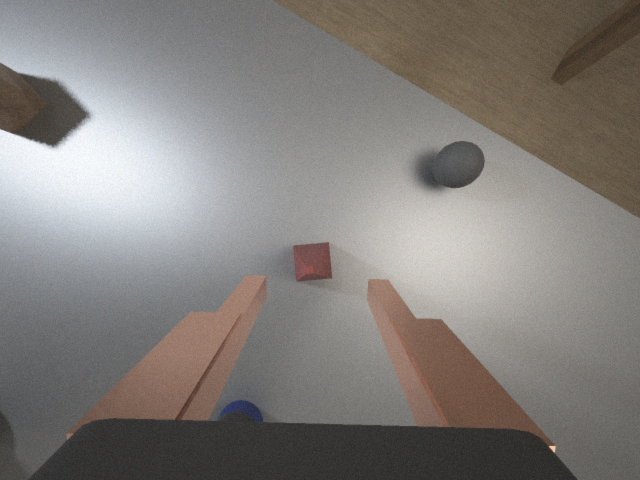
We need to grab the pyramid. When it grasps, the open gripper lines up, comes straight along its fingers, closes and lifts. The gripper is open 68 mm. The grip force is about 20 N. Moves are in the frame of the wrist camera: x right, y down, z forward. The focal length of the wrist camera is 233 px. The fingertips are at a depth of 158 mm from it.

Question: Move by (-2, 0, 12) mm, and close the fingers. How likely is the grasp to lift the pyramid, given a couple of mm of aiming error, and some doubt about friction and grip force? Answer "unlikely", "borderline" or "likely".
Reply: borderline

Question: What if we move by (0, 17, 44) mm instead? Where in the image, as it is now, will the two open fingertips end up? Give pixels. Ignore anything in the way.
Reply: (278, 296) and (357, 298)

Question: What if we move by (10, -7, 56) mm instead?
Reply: (291, 266) and (365, 268)

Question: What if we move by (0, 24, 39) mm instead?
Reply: (277, 304) and (358, 307)

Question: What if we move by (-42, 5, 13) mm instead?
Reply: (212, 289) and (305, 292)

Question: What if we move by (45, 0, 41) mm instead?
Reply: (330, 277) and (410, 279)

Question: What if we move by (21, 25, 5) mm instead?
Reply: (298, 321) and (396, 323)

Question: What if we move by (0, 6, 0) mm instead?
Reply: (266, 294) and (367, 297)
